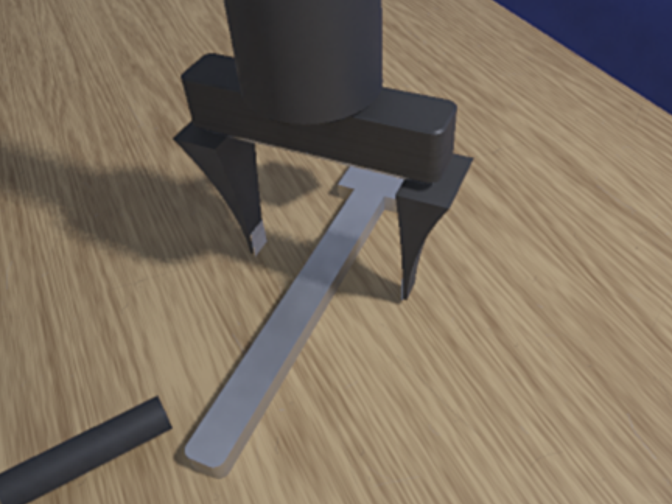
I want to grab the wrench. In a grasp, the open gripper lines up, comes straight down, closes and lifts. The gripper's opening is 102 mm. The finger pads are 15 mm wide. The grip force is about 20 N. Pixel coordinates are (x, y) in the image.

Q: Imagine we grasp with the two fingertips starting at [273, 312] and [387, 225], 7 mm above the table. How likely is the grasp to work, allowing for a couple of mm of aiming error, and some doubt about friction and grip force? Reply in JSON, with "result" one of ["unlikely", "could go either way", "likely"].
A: {"result": "unlikely"}
